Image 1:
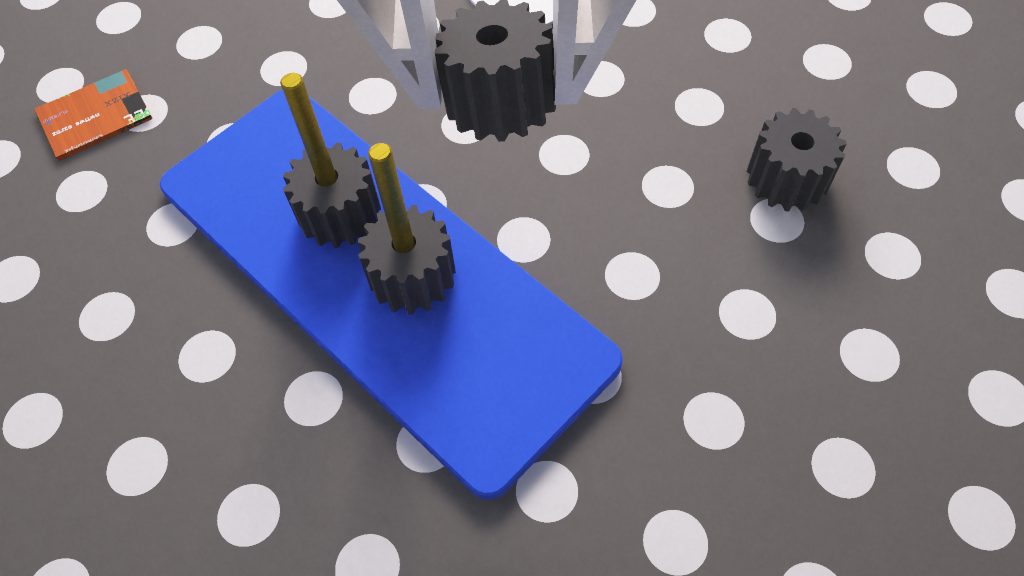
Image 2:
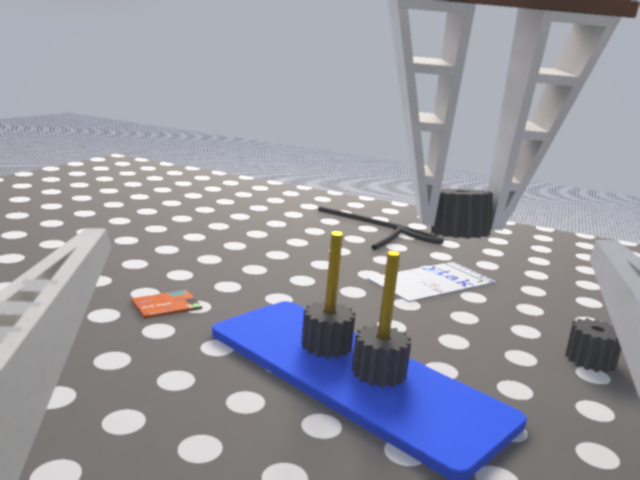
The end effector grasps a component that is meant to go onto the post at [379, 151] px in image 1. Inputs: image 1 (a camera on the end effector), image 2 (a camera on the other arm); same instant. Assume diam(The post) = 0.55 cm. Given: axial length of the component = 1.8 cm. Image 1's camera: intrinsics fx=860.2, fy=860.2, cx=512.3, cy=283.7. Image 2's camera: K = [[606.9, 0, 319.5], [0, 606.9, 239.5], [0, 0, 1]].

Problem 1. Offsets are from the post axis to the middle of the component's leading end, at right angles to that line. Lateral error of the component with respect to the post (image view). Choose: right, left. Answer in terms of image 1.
Right

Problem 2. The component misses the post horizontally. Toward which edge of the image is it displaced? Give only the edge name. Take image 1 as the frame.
right

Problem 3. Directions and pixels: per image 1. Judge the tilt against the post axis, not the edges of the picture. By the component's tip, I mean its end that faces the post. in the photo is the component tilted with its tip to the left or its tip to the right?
right

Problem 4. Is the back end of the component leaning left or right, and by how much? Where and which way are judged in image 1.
Left, 3°

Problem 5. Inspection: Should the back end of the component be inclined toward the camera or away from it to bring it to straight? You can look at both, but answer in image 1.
The back end should be inclined 8° toward the camera.

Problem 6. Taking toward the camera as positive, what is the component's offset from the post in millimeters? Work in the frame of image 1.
-1.2 mm
